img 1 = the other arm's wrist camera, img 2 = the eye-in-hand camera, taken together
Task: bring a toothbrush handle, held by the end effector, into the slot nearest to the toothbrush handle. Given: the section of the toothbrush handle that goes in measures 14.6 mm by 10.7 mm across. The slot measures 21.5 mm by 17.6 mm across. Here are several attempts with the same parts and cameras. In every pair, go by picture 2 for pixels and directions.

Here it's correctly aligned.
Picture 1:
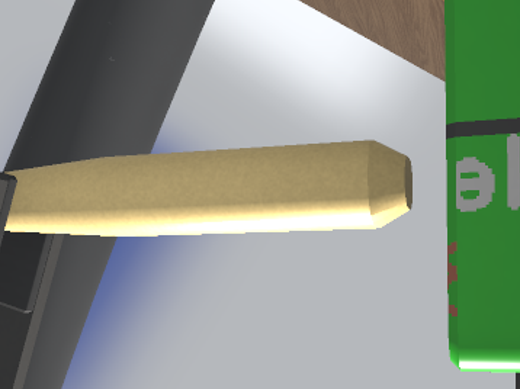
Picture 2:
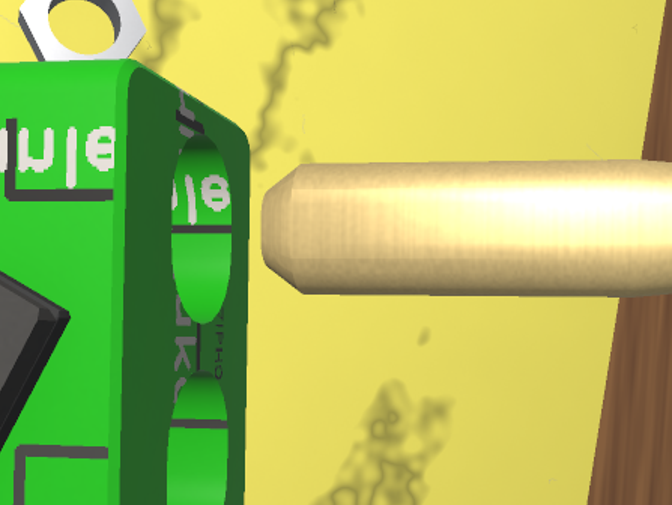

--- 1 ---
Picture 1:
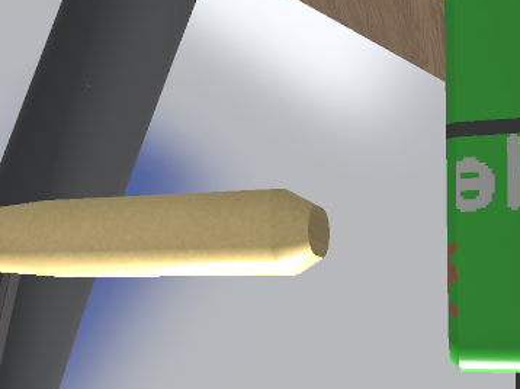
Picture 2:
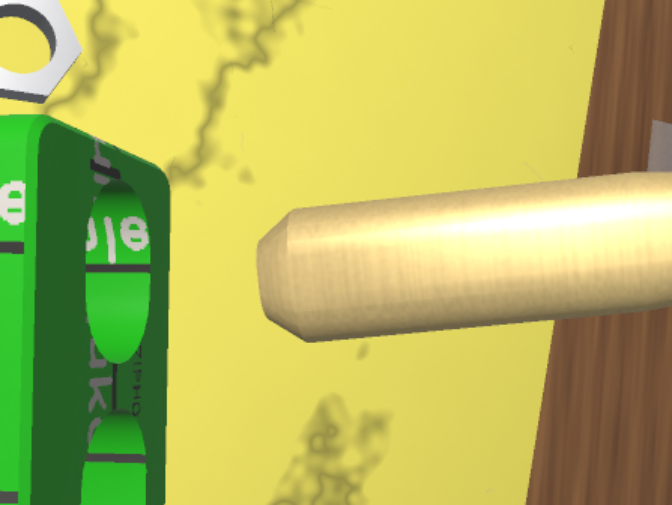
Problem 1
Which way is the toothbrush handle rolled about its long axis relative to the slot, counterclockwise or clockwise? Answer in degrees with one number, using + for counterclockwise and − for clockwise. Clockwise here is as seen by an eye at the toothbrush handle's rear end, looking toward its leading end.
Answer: +5

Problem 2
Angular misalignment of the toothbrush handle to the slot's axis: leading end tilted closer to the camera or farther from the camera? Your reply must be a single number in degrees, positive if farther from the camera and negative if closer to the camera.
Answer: -1

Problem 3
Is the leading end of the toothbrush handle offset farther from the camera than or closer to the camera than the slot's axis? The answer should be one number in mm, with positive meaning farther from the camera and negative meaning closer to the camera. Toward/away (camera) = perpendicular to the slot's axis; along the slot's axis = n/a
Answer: -6

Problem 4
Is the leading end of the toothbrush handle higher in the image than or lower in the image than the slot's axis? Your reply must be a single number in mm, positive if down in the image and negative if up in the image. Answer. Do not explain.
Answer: +1
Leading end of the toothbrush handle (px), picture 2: (265, 279)

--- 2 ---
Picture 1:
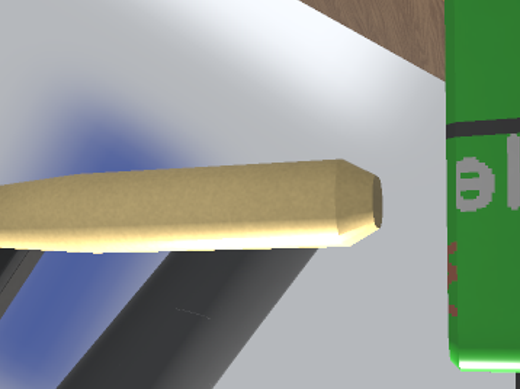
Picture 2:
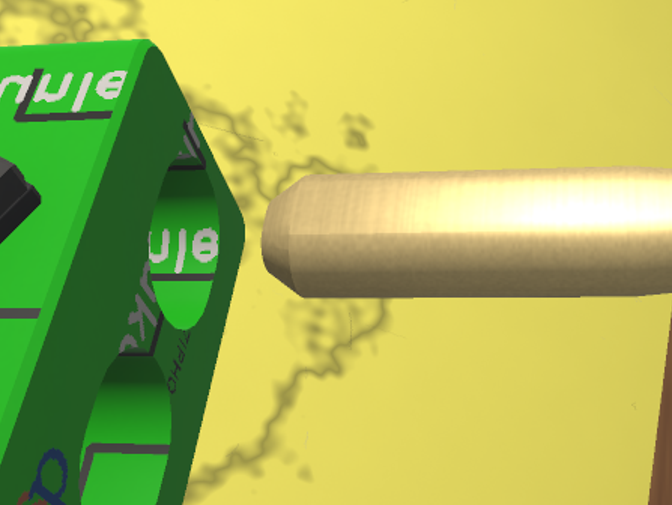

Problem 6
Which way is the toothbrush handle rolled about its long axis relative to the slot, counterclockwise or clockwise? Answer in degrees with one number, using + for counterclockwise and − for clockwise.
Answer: 0

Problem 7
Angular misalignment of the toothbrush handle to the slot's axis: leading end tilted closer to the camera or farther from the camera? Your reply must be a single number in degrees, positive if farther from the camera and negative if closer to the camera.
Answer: 0

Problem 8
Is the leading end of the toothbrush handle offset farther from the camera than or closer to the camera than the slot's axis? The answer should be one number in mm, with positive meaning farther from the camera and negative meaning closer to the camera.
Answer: -3

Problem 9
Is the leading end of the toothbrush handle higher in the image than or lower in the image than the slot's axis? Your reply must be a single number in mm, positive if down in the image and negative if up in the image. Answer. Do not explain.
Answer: 0
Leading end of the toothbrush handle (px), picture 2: (272, 236)

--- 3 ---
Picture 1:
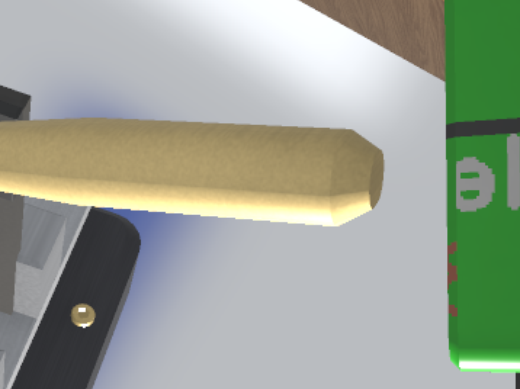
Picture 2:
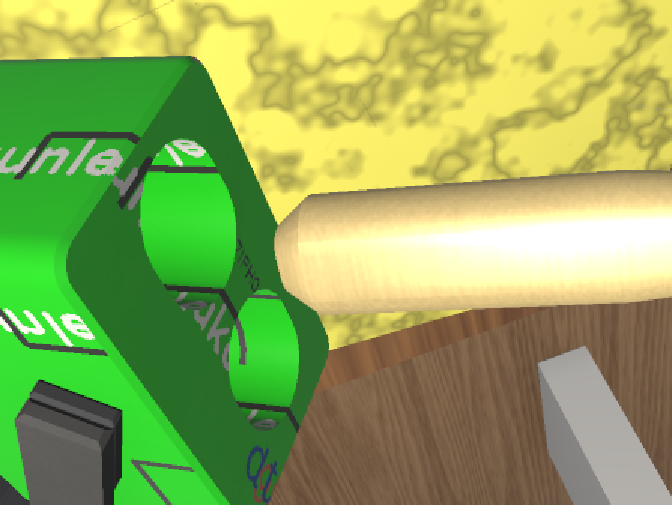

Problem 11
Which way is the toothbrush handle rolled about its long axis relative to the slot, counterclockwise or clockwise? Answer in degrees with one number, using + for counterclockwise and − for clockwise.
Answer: -24

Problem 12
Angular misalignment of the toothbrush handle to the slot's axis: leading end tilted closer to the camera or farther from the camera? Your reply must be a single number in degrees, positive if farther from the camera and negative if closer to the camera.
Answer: -3

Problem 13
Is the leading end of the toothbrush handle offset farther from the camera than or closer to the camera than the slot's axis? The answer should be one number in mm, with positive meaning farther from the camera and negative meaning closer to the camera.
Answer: +4

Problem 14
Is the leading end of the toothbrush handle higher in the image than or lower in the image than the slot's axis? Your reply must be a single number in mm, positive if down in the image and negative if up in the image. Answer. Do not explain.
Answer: +3
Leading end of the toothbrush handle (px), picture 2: (287, 257)

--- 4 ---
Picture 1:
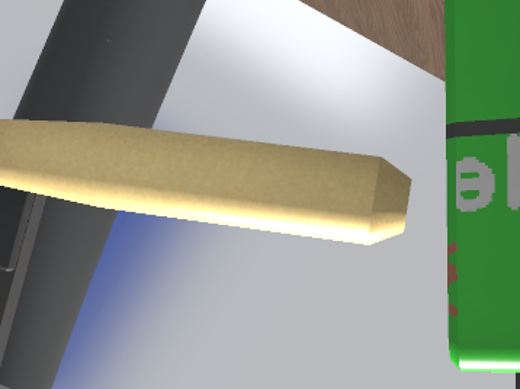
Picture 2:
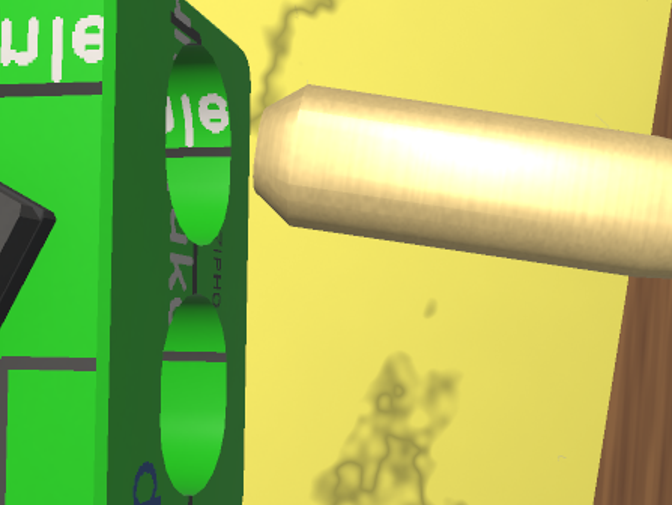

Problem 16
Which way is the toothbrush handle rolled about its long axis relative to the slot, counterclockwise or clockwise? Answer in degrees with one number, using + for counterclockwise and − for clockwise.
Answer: 0

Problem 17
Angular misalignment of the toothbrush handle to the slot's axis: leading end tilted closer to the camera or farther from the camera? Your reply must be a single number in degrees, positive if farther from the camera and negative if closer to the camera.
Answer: -8

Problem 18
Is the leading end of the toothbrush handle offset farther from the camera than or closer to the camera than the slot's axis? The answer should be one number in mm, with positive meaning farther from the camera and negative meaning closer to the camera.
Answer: -3

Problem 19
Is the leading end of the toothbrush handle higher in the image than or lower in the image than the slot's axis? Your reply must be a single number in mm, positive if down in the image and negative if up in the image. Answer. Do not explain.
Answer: +1
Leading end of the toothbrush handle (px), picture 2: (261, 150)

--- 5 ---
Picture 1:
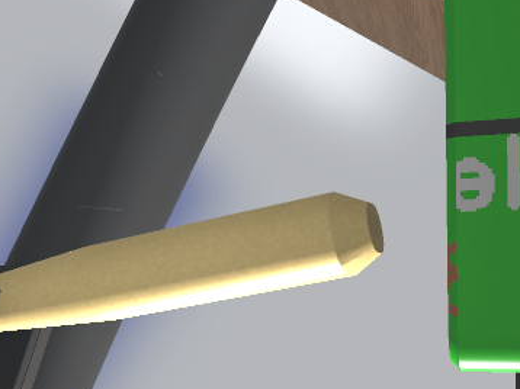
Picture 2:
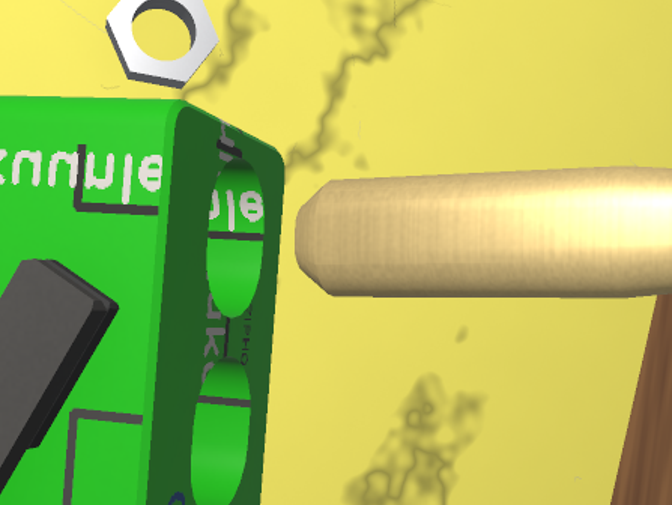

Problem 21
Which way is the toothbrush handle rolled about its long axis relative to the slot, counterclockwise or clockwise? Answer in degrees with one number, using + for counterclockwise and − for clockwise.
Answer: 0

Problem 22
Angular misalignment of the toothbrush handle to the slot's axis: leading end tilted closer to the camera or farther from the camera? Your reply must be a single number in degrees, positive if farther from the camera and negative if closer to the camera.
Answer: +9

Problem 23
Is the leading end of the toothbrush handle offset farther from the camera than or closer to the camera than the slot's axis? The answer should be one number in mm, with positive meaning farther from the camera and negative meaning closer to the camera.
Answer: -5

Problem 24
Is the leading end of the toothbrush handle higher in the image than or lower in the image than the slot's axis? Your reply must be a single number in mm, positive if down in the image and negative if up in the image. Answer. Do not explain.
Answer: 0
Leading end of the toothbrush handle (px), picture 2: (307, 239)
